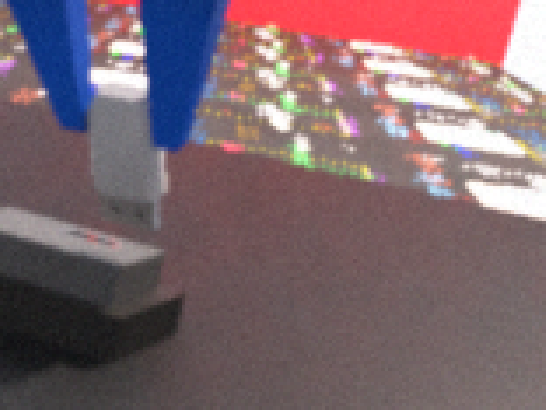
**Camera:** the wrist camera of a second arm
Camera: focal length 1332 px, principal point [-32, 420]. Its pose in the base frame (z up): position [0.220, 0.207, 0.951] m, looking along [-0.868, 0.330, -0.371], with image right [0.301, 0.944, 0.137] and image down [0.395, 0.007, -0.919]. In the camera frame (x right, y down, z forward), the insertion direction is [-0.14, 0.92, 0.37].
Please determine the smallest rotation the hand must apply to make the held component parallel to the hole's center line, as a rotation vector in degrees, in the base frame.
[-22, -16, 0]

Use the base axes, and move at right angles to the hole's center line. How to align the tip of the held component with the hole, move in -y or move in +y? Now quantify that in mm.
-y, 3.6 mm

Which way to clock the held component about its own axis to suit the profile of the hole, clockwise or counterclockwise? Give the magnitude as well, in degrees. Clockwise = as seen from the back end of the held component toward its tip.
Unclear from this view: probably between 18° clockwise and 10° counterclockwise. I'd look again from closer, or from another side.

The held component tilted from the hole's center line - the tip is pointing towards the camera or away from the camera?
Away

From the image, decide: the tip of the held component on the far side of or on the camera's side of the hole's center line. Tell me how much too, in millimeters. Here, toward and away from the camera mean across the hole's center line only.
Hard to tell from this view: somewhere between 13.0 mm to the camera's side and 2.0 mm to the far side. I'd look again from closer, or from another side.

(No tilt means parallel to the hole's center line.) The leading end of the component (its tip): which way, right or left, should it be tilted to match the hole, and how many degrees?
Left, 13°

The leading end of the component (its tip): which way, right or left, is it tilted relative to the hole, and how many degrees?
Right, 13°
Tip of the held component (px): [133, 221]
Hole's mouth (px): [90, 238]
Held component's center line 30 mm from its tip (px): [123, 109]
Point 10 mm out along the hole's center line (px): [97, 197]
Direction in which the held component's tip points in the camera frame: [0.15, 0.71, 0.69]

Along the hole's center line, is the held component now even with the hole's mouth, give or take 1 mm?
No
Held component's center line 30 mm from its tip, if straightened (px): [157, 91]
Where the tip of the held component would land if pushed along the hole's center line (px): [126, 254]
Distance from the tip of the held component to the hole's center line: 14.2 mm
